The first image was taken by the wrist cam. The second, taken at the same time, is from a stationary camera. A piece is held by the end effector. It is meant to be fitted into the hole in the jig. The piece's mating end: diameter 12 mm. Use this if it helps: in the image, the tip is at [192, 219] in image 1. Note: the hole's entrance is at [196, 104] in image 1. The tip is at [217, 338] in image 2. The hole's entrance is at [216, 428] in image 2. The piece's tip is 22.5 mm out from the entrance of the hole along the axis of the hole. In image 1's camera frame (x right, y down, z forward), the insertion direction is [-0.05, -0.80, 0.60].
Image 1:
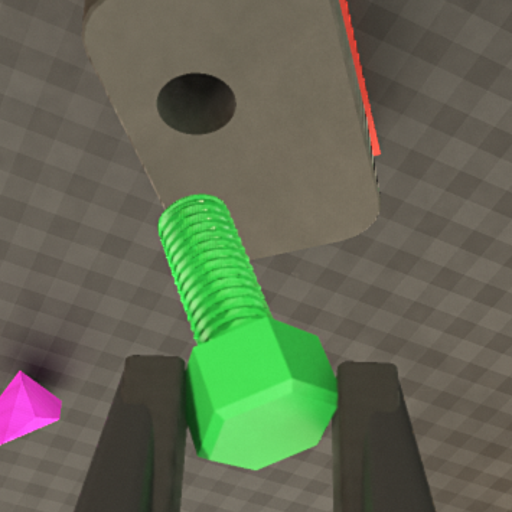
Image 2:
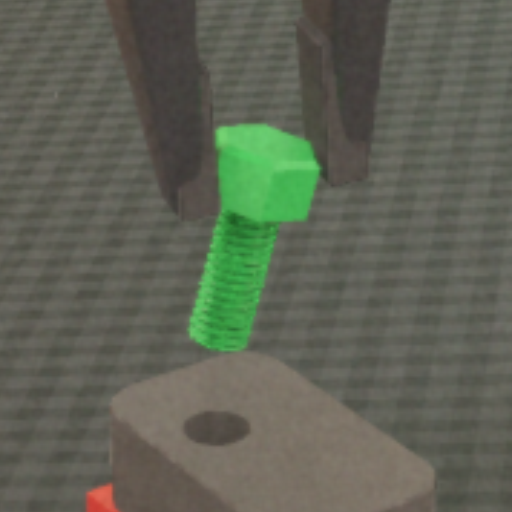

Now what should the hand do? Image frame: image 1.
Tilt the piece's rear end 15° to the left, pivoting on its tip. Move the piece 1 mm to the right and 4 mm toward the viewer. Then guide it straight in.

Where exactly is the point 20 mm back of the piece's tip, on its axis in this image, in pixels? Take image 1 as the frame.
[228, 314]

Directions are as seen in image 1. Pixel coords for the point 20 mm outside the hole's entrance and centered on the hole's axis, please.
[198, 189]

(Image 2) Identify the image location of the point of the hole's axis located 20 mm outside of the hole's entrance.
[215, 339]

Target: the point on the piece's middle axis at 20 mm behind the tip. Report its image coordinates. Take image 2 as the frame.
[242, 245]

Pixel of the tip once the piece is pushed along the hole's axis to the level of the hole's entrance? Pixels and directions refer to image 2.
[217, 438]

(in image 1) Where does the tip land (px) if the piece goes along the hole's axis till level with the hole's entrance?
[191, 123]

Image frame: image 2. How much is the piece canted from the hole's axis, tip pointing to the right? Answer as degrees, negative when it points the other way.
-14

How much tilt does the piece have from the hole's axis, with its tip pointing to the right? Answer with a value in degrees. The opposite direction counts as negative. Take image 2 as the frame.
-14
